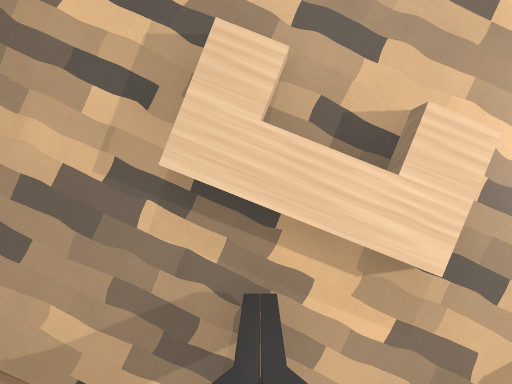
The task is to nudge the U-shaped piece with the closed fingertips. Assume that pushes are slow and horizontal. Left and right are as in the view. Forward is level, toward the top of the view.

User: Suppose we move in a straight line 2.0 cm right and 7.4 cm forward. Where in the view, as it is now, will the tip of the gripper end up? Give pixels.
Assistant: (309, 128)

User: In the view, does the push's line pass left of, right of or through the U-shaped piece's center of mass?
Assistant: Left of it

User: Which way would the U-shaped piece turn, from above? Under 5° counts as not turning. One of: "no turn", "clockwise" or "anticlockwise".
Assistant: clockwise

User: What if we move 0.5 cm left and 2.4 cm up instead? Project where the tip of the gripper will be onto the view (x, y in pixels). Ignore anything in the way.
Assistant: (244, 336)

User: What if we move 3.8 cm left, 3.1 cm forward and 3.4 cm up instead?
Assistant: (138, 251)

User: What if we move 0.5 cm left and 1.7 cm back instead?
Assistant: (247, 352)
